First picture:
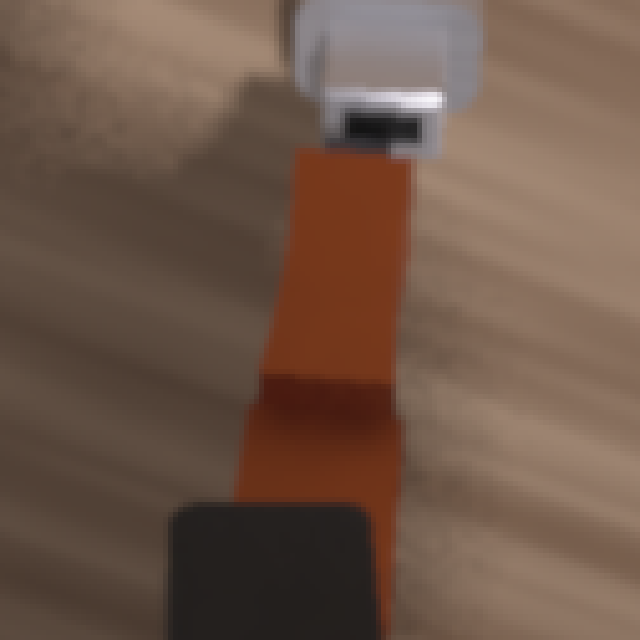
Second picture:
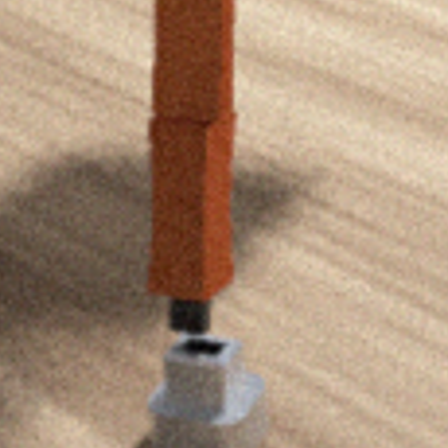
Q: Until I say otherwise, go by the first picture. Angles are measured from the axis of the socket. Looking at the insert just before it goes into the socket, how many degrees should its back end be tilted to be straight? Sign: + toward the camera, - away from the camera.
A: -12°

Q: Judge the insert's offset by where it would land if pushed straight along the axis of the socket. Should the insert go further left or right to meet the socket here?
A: right

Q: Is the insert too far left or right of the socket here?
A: left
